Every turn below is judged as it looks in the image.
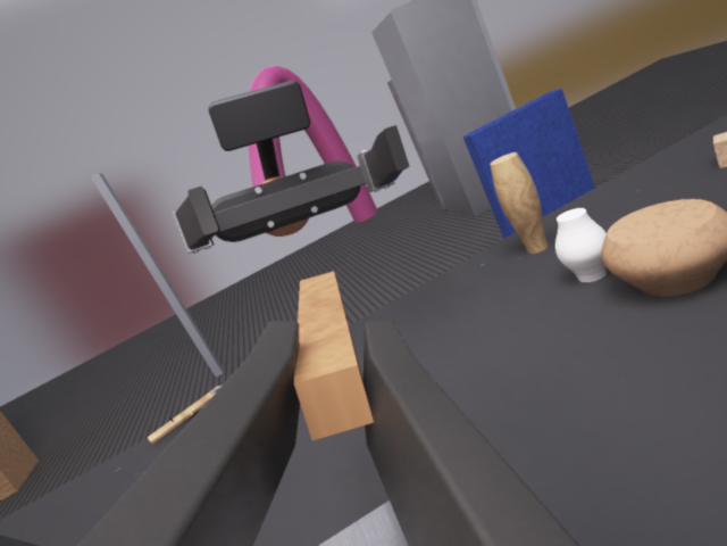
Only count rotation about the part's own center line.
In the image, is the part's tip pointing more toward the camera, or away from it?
away
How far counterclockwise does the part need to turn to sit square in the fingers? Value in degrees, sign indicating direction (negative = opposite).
-16
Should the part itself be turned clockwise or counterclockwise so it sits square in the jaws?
clockwise
